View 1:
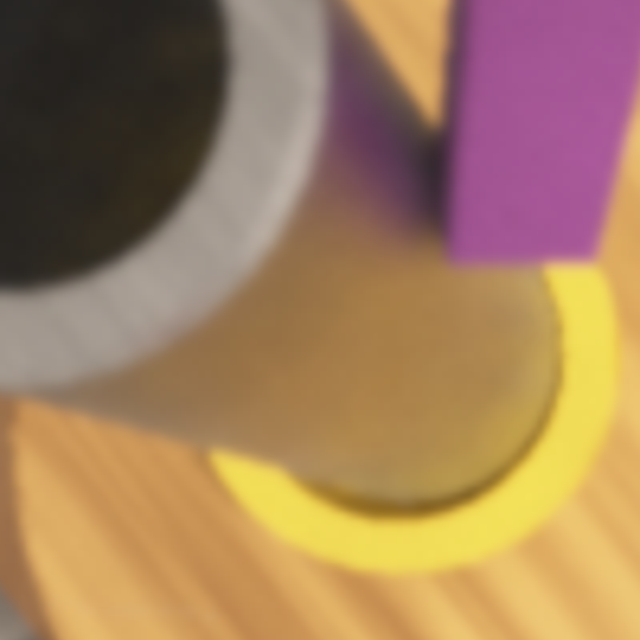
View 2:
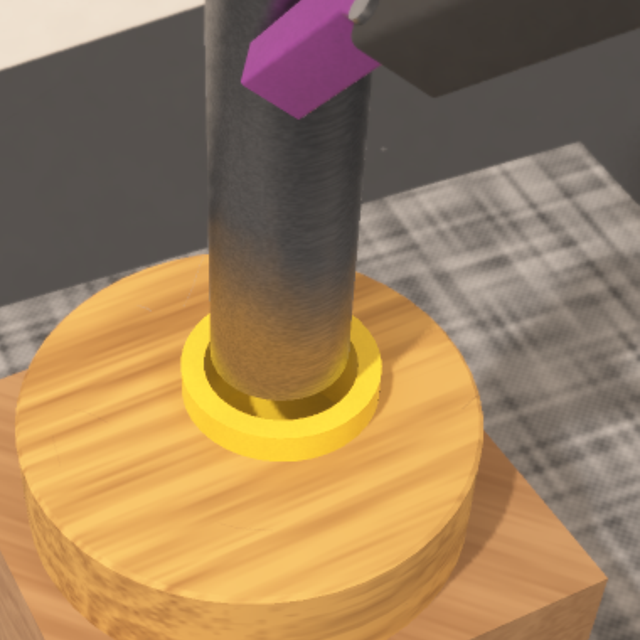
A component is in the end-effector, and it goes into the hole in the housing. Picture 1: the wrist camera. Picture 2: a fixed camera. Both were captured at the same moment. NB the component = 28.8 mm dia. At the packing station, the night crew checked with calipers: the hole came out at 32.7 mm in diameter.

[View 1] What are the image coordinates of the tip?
[408, 351]
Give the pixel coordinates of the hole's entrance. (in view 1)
[398, 356]
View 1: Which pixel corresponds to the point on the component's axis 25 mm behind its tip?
[366, 321]
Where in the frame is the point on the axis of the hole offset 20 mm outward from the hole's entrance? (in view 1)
[364, 335]
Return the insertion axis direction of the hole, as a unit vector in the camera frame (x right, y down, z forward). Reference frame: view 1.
[0.21, 0.01, 0.98]
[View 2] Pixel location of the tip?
[279, 348]
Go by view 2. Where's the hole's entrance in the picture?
[280, 362]
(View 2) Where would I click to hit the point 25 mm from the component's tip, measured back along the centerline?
[282, 261]
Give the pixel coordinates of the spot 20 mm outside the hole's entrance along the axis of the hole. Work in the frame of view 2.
[282, 294]
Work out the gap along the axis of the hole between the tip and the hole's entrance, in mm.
6.1
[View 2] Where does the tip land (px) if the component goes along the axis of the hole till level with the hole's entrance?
[278, 368]
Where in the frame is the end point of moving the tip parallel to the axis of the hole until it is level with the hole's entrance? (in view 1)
[417, 357]
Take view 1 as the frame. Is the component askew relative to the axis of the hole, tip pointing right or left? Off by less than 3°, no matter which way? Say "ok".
ok
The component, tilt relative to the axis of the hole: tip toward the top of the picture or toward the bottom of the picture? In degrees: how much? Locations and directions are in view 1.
0°
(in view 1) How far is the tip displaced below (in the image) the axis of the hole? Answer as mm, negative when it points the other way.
0.1
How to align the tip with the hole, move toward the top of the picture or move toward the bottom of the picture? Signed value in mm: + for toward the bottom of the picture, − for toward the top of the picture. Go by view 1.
-0.1
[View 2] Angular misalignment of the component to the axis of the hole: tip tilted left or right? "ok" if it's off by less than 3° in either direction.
ok
